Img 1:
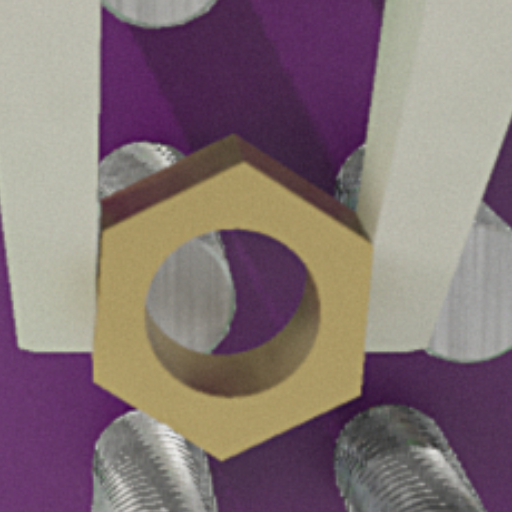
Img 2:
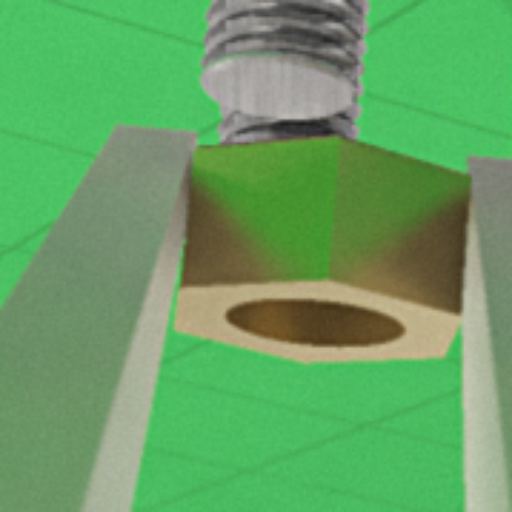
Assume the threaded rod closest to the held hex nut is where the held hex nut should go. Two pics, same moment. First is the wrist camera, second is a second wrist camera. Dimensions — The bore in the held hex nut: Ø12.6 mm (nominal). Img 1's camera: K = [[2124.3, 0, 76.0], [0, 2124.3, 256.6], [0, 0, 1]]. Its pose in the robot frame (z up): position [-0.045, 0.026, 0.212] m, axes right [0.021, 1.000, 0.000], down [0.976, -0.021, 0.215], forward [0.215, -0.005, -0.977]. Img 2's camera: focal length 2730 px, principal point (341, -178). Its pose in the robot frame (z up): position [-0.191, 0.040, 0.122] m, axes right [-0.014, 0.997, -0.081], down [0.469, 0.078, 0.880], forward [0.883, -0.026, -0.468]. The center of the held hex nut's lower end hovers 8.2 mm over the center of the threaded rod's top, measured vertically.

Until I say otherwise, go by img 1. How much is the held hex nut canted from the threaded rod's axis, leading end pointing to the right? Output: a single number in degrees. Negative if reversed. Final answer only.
0
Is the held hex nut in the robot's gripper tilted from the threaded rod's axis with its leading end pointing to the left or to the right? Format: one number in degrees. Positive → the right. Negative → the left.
0
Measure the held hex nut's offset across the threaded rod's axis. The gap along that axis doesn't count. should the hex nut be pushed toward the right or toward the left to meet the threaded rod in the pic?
toward the left
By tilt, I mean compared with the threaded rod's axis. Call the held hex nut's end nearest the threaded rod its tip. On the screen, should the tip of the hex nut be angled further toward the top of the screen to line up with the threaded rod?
No
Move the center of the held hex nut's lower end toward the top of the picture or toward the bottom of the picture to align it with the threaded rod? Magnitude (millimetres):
down, 4 mm
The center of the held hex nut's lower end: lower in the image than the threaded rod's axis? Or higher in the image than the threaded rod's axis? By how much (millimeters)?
higher, 4 mm
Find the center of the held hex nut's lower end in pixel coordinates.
(222, 275)
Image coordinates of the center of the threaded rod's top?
(162, 300)
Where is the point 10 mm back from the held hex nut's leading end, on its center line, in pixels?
(232, 313)
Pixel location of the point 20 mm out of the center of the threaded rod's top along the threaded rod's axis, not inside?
(173, 367)
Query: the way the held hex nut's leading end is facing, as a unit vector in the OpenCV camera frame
[0.00, -0.26, 0.97]
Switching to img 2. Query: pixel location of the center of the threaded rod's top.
(277, 91)
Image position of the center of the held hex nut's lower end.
(327, 183)
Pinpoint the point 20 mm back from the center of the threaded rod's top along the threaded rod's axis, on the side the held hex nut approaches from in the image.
(251, 355)
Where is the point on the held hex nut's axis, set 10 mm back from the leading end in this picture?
(315, 320)
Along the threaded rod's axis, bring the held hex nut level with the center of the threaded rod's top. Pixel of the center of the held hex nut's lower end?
(336, 76)
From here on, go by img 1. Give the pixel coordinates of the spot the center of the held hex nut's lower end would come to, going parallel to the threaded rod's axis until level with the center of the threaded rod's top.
(216, 252)
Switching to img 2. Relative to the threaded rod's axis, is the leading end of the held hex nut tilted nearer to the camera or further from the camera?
nearer
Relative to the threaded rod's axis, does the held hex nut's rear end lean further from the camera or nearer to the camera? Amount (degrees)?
further, 3°
